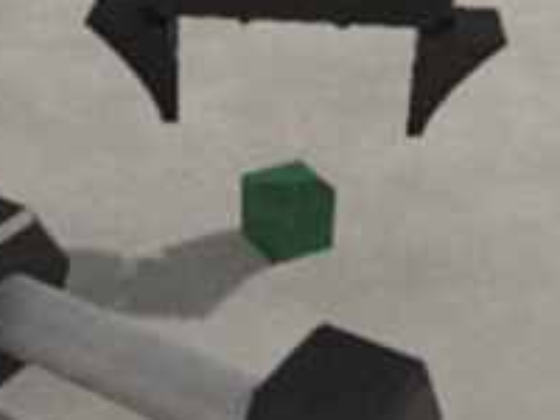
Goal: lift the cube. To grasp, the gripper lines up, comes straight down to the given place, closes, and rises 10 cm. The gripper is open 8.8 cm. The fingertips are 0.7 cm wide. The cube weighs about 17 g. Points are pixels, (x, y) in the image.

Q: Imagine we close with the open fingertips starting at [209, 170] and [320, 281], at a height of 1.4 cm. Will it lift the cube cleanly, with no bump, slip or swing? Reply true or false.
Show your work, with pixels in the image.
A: Way in: clear.
The fingers overlap it by 1.3 cm from their tips.
Width at the pads: 2.6 cm
Once gripped, the pads press on it head-on.
Weight: about 17 g
Center of mass: [287, 211], 1.3 cm horizontally from the middle of where it's gripped
The pads can hold that.
Answer: true
